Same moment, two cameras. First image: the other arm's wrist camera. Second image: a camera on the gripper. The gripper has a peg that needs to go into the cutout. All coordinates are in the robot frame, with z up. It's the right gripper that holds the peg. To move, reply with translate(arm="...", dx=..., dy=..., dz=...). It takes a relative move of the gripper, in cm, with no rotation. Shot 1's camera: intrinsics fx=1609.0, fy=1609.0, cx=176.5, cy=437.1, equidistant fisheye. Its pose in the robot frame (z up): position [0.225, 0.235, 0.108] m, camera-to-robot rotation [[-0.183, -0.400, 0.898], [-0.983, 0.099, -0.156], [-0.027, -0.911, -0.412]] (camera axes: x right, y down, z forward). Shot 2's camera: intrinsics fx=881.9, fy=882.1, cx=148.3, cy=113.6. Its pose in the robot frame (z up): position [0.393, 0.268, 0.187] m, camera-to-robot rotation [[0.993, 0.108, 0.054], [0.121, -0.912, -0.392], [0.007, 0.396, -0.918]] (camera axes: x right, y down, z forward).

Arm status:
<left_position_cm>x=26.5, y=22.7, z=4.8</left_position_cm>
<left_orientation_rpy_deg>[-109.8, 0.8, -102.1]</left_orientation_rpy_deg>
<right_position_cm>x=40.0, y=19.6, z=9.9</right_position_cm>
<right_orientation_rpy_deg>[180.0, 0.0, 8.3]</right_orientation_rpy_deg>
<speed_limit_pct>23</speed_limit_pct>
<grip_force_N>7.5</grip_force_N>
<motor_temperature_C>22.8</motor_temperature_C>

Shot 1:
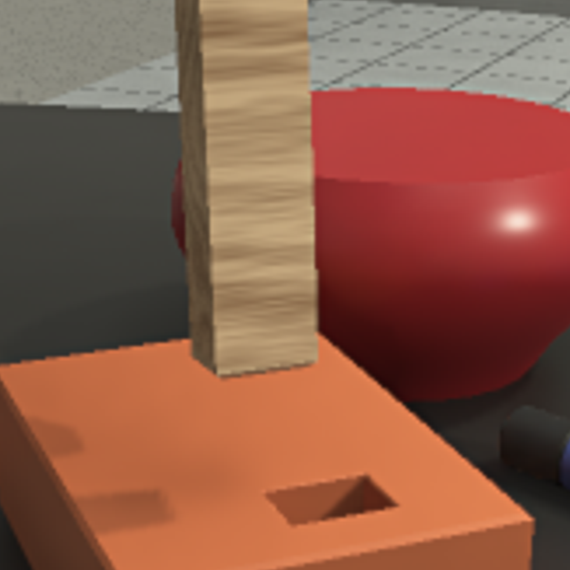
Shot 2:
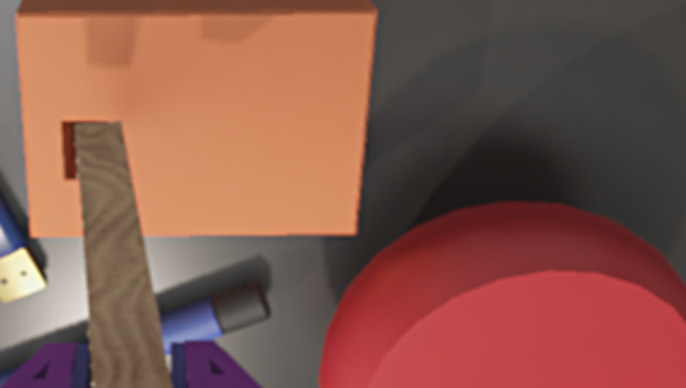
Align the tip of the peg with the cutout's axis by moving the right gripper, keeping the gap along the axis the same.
translate(arm="right", dx=-0.3, dy=-0.9, dz=0.0)
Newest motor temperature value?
22.8 C
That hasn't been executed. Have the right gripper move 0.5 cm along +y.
translate(arm="right", dx=0.0, dy=0.5, dz=0.0)
